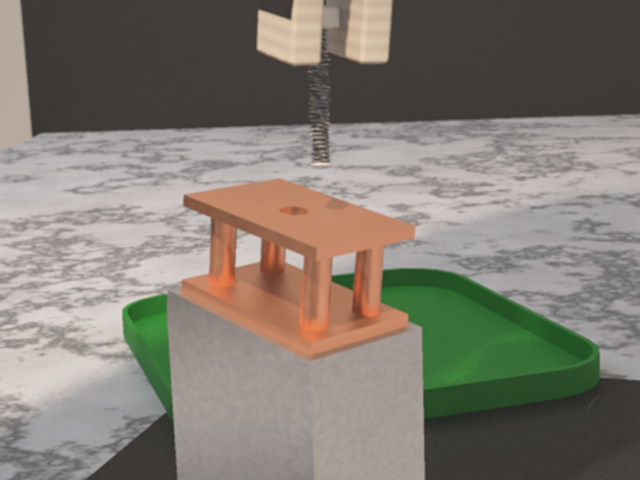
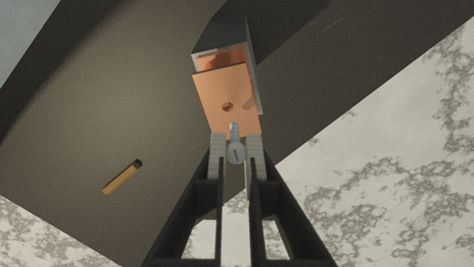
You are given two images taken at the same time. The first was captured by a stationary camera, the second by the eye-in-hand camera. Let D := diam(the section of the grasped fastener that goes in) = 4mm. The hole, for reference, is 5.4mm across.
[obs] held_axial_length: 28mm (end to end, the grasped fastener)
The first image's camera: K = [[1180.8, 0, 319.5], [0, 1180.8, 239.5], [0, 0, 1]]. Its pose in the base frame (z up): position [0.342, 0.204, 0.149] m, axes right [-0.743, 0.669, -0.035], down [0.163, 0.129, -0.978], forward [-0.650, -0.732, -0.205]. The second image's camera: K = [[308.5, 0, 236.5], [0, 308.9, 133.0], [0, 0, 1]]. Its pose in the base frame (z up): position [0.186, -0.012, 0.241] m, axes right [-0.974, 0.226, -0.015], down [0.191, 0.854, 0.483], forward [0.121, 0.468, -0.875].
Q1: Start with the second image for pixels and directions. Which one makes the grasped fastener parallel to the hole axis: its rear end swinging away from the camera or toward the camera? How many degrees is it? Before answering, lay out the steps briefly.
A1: If it were straight, the grasped fastener would be seen about 35° from end-on
It's seen about 24° from end-on
Its rear end leans 35 - 24 = 11° toward the camera, so its tip points away from the camera
Final answer: away, 11°
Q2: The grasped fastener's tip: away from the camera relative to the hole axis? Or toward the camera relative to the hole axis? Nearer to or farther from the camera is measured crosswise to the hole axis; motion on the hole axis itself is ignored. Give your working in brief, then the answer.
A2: The second image: tip at (234, 125), hole at (227, 106)
The first image: tip at (321, 164), hole at (294, 210)
Let g be the gap along the axis, d the offset away from the second image's camera, and s the offset to the right in the second image
s ≈ 2.9 mm
In the second image it looks 8.1 mm out along the axis: 0.53 g + 0.85 d - 0.02 s = 8.1
In the first image it looks 8.4 mm out along the axis: 0.96 g - 0.25 d + 0.13 s = 8.4
Solving: g = 9.3 mm, d = 3.8 mm
Final answer: away
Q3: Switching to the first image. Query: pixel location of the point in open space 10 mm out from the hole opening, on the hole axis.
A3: (297, 157)
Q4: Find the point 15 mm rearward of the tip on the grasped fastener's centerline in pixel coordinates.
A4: (319, 79)
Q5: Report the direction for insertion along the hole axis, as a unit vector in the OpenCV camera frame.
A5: [-0.06, 0.95, 0.30]
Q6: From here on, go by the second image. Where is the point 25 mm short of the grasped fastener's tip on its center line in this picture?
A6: (236, 152)
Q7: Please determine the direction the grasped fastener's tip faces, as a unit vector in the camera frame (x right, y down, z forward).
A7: [-0.03, -0.42, 0.91]
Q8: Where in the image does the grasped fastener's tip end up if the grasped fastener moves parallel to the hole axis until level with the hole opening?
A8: (234, 113)
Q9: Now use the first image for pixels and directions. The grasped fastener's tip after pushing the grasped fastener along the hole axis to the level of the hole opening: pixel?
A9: (318, 215)
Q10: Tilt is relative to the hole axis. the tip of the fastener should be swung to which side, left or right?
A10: left
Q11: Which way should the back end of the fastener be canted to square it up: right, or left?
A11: It should be canted right.
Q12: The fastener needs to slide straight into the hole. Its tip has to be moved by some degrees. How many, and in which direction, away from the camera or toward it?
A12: 11 degrees, away from the camera.
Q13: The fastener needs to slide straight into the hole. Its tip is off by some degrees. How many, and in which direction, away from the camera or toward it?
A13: 11 degrees, toward the camera.
